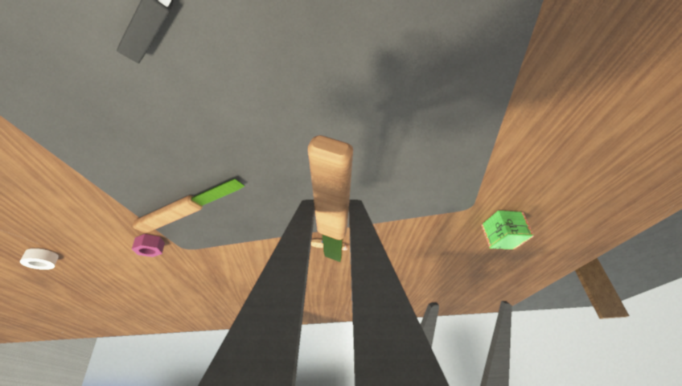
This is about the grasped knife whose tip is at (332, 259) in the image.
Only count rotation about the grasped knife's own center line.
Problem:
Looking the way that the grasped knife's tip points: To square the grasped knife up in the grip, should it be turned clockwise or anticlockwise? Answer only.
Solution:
Anticlockwise
